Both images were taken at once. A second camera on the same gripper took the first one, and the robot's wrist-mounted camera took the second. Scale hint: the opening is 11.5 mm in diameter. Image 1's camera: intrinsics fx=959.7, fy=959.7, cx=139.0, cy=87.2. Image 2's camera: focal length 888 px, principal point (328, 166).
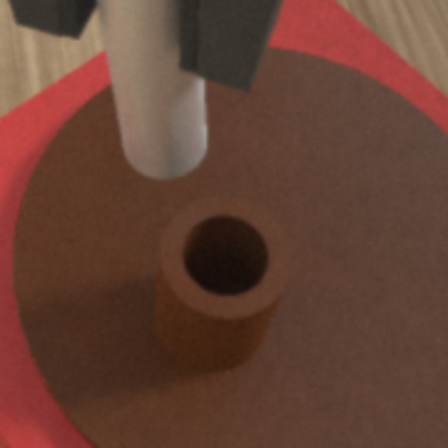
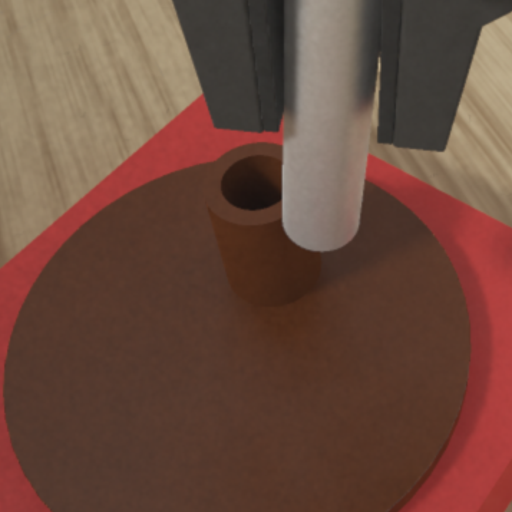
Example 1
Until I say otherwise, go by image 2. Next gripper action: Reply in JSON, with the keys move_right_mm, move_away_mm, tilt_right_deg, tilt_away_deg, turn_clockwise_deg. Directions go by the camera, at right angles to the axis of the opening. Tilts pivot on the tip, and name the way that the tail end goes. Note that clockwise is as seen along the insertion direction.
{"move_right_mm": -8.7, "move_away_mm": 13.5, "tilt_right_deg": -6, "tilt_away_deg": 3, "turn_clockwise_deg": 0}
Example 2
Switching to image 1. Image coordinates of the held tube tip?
(165, 143)
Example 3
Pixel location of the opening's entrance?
(225, 255)
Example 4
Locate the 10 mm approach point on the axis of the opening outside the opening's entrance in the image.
(233, 222)
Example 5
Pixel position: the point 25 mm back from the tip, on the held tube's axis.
(151, 23)
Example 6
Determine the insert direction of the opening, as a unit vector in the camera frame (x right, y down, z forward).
[-0.02, 0.54, 0.84]
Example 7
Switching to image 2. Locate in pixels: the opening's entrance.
(256, 182)
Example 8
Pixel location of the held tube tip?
(320, 219)
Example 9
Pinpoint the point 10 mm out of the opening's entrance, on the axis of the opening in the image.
(247, 139)
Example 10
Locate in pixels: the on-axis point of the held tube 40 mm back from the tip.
(334, 10)
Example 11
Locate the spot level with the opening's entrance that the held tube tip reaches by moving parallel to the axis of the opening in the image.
(323, 239)
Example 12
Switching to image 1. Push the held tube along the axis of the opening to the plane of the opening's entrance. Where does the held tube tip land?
(163, 161)
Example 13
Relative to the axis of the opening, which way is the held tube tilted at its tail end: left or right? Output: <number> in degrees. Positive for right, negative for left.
-7
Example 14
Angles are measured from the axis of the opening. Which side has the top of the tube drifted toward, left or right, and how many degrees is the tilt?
Left, 7°
